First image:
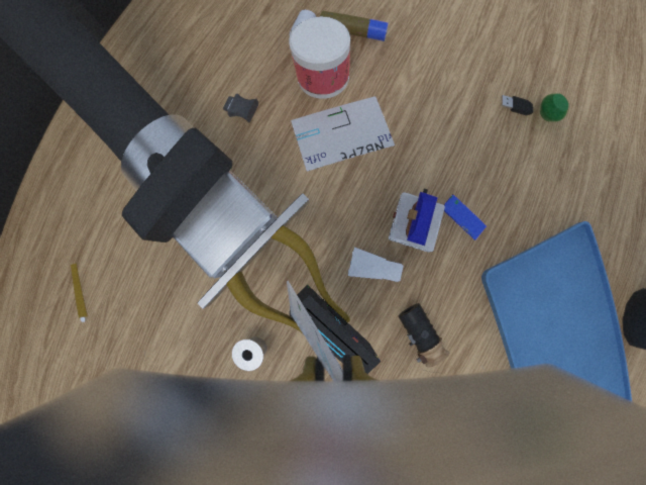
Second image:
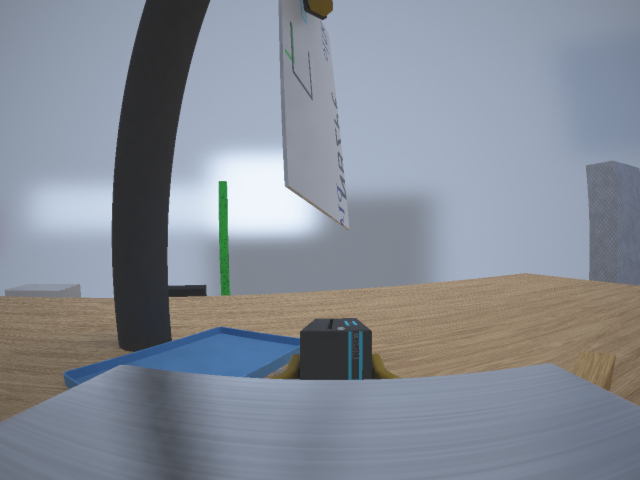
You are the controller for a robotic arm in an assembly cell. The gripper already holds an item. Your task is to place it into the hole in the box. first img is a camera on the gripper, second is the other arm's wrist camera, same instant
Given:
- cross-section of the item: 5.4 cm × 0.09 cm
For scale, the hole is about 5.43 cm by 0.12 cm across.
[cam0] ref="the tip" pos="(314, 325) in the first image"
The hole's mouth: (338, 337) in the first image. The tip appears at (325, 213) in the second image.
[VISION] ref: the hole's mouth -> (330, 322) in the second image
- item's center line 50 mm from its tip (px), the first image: (325, 353)
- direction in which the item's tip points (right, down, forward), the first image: [-0.11, 0.00, 0.99]
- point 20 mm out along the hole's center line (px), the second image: (330, 262)
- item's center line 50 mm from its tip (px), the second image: (313, 64)
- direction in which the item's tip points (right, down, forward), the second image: [0.07, 0.98, -0.16]
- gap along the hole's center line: 30.7 mm
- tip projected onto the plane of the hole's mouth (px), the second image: (325, 328)
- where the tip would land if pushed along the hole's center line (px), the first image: (311, 310)

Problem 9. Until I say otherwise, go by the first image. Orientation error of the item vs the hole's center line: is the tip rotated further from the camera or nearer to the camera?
further

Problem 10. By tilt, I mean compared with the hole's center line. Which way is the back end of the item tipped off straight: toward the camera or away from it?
The back end is tipped toward the camera.

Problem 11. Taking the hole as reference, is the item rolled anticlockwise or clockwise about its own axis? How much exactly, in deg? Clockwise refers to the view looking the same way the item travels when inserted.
clockwise, 15 degrees

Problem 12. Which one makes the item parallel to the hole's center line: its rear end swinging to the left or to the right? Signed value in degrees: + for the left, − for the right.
+3

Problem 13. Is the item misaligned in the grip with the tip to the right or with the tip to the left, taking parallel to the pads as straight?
left

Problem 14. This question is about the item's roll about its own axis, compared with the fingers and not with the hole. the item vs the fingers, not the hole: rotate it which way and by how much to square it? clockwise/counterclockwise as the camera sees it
clockwise, 30°

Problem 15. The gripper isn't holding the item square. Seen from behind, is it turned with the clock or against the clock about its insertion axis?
It's turned against the clock.

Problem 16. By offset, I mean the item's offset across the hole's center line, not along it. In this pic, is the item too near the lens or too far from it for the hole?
Too near

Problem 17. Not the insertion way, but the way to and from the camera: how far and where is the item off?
21.0 mm too close to the camera

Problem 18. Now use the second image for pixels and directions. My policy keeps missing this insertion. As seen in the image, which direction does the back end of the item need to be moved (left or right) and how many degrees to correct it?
Right, 4 degrees

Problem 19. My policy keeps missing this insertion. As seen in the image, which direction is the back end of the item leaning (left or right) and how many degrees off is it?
Left, 4 degrees
